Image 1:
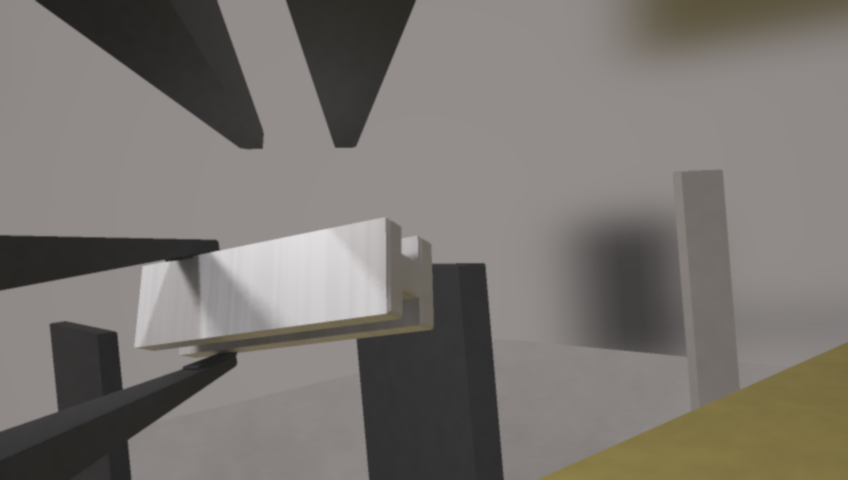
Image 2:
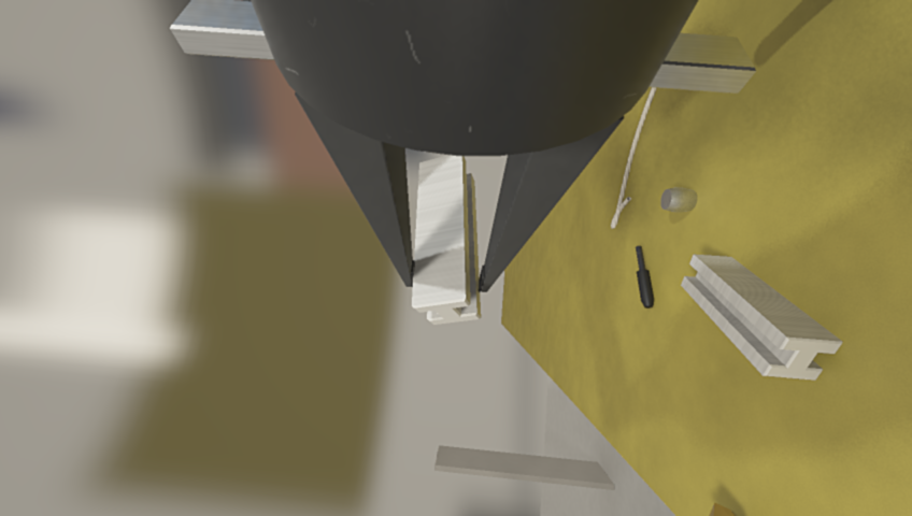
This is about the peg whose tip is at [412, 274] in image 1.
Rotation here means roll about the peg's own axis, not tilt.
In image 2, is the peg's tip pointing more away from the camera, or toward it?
Away

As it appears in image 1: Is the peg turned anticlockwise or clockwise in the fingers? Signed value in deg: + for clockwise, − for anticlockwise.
22

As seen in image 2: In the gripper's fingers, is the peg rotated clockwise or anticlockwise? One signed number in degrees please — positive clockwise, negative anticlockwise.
-22

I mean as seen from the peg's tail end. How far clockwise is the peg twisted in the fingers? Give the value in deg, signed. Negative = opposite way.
-22
